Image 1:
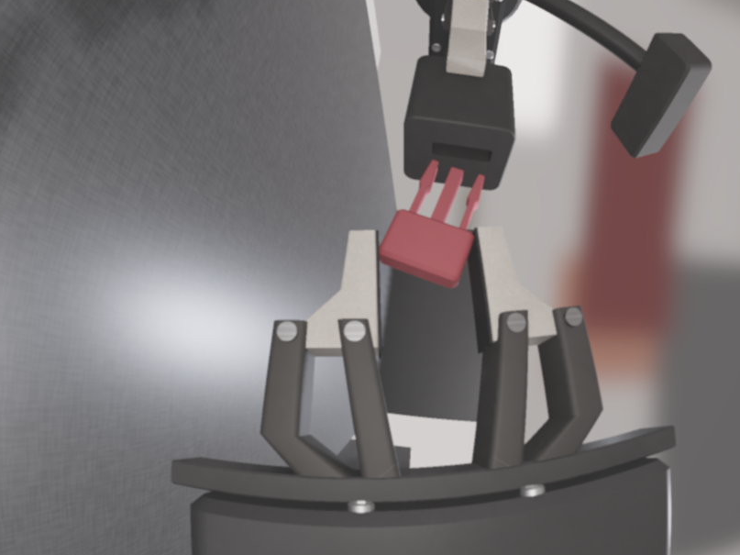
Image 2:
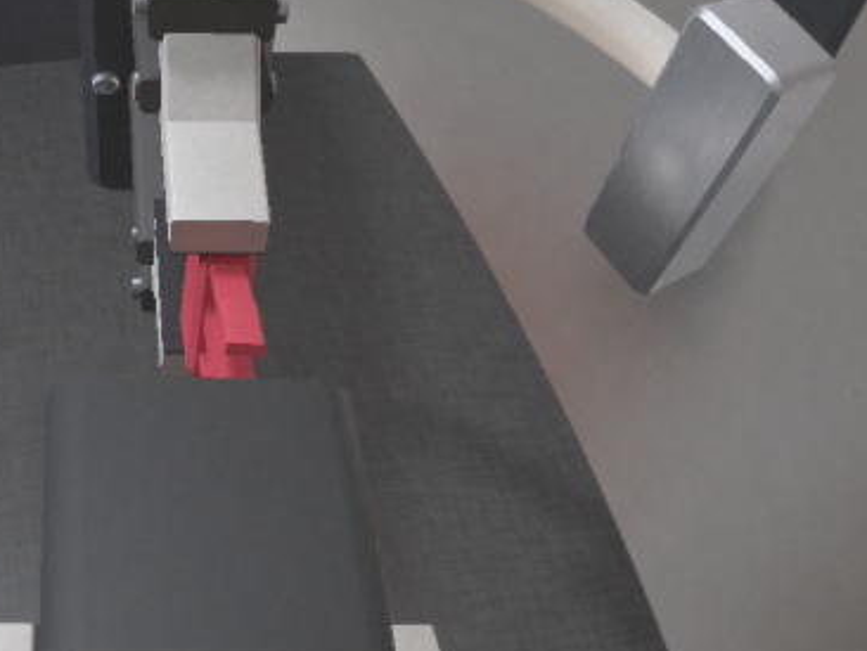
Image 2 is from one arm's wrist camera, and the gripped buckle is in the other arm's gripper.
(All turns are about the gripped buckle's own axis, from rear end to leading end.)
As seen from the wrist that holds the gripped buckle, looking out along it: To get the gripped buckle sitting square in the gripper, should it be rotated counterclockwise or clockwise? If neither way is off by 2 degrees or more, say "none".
clockwise
